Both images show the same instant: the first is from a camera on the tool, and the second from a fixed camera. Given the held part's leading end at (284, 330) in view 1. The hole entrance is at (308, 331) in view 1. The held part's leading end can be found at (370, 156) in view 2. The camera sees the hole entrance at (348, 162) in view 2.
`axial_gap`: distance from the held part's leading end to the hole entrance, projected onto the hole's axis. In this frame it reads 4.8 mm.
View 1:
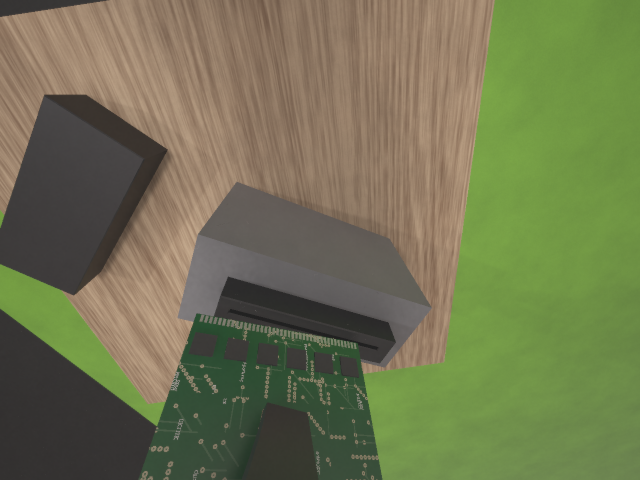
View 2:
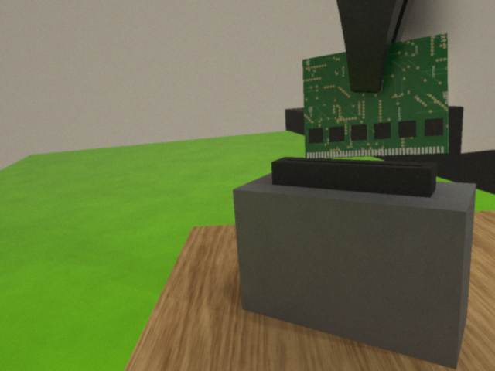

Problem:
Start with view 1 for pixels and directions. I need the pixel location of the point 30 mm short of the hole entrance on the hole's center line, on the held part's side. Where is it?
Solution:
(310, 384)
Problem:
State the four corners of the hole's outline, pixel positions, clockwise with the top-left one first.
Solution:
(232, 310), (376, 347), (374, 350), (230, 313)
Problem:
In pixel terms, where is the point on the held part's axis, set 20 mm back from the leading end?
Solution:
(282, 369)
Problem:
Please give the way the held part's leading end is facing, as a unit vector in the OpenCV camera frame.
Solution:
[-0.06, -0.63, 0.77]
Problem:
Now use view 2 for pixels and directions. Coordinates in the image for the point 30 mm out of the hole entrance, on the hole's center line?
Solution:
(347, 114)
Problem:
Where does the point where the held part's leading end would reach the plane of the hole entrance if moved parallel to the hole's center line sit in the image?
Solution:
(370, 164)
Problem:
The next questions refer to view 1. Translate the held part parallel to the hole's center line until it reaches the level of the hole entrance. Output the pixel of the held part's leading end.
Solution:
(284, 323)
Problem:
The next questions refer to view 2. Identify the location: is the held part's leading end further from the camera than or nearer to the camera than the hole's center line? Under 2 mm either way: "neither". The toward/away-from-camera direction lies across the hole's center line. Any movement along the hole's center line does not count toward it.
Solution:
Nearer
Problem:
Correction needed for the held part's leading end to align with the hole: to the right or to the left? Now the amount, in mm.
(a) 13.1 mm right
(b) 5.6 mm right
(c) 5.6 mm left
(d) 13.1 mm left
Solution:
d
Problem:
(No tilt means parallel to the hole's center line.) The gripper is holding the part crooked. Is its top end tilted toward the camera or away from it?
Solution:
away
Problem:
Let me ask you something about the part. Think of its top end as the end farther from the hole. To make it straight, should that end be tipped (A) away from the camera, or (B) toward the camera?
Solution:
B
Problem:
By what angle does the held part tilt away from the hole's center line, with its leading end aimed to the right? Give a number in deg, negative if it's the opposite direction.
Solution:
1
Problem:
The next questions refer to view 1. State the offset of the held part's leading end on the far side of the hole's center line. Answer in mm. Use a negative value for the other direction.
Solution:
-6.4
